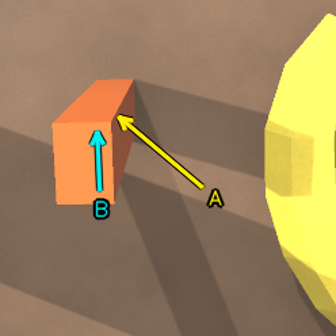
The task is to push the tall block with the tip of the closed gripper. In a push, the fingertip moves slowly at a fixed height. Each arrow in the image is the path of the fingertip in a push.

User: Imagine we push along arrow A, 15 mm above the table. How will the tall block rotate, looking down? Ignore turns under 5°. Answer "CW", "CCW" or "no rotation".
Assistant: CW
